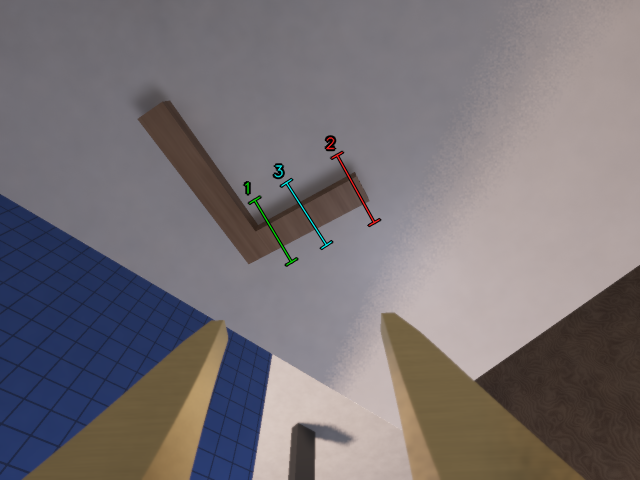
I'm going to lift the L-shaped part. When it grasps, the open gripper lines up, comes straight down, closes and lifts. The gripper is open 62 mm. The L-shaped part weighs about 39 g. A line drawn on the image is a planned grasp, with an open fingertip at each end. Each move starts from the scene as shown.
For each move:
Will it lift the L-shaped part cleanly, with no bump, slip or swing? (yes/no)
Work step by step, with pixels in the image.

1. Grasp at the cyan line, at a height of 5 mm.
Open fingertips: (286, 182) and (326, 245)
Way in: clear.
The fingers overlap it by 8 mm from their tips.
Width at the pads: 21 mm
Once gripped, the pads press on it head-on.
Weight: about 39 g
Center of mass: (253, 199), 43 mm horizontally from the middle of where it's gripped
The pads can hold that.
Answer: yes

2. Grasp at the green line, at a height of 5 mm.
Open fingertips: (254, 200) and (291, 261)
Way in: clear.
The fingers overlap it by 9 mm from their tips.
Width at the pads: 22 mm
Once gripped, the pads press on it head-on.
Weight: about 39 g
Center of mass: (253, 199), 33 mm horizontally from the middle of where it's gripped
The pads can hold that.
Answer: yes
